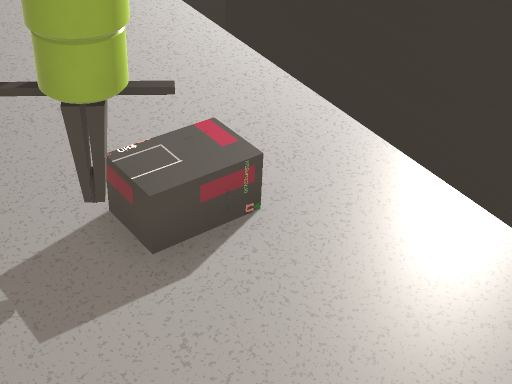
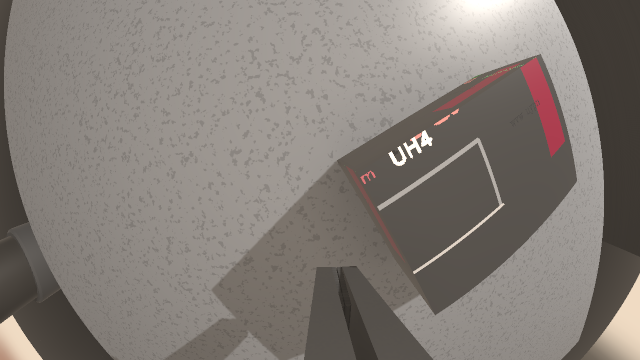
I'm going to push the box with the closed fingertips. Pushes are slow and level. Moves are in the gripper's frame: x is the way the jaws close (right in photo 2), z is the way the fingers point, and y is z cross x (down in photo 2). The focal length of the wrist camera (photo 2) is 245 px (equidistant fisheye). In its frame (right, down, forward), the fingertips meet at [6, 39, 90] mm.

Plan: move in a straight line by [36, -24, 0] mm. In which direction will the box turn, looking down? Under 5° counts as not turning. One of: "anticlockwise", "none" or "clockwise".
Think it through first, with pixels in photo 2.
The push goes from [335, 280] to [427, 219].
In photo 2, it goes mostly right.
The center of mass is at [470, 170]. Projected to the push's height, it's at [491, 174].
The push's line passes through the center of mass.
Pushing right, through the center of mass, slides it with almost no turn.
Answer: none

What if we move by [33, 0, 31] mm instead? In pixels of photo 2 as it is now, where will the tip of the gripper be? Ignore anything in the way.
[392, 245]
